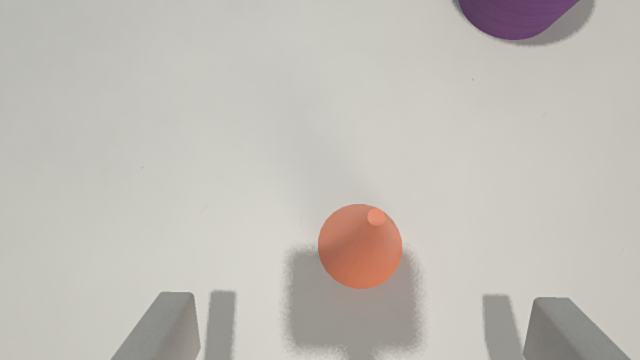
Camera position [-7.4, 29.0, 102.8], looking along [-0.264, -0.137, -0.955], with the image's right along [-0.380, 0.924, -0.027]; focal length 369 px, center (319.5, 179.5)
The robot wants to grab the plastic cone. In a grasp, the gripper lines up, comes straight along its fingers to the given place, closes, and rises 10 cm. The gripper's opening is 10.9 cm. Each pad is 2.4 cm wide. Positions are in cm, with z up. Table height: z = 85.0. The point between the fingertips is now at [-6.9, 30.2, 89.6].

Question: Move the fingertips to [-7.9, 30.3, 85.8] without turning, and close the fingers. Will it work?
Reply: No

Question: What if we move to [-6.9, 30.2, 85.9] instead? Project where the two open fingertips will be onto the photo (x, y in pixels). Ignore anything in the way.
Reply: [227, 315] and [482, 319]
